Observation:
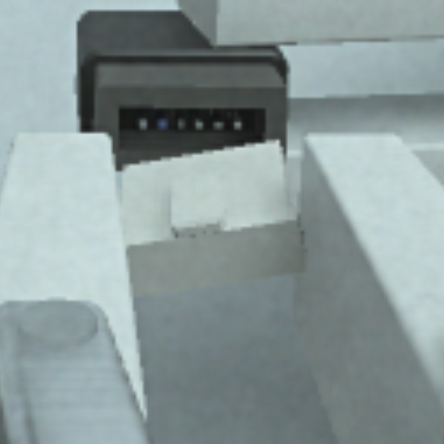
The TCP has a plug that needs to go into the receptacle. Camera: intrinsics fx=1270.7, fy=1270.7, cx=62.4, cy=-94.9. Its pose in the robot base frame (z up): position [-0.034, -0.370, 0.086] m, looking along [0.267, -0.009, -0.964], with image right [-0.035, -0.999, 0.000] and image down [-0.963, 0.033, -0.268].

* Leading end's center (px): [205, 172]
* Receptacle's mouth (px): [191, 129]
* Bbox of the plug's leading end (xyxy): [124, 138, 288, 205]
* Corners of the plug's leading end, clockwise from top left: [124, 164], [279, 138], [288, 180], [134, 205]
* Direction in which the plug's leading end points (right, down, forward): [0.10, -0.28, 0.95]
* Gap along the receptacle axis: 11.3 mm
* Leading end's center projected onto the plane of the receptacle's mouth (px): [192, 129]
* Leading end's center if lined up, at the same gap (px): [205, 172]

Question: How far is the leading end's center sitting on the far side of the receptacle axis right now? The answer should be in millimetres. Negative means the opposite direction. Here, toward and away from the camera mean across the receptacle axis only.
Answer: 0.0

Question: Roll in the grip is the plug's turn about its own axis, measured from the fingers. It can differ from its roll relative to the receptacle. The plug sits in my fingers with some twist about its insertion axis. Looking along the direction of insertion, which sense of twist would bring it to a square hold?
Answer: Clockwise

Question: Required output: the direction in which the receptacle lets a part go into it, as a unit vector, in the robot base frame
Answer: [0.45, 0.00, -0.89]

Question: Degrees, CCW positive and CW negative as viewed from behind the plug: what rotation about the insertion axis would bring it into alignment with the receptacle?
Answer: -14°

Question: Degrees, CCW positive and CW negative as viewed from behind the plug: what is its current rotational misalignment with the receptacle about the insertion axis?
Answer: 14°

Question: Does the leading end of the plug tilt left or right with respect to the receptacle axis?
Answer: Right

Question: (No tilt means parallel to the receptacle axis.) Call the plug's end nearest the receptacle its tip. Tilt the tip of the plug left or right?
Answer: Left

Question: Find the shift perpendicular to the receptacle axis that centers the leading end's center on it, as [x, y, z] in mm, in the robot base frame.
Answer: [0.0, 0.0, 0.0]

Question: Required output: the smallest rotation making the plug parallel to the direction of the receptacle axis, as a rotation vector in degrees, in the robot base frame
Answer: [6, 5, 3]

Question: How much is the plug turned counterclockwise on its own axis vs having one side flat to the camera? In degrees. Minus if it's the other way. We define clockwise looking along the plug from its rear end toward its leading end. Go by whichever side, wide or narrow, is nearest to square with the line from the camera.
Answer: 12
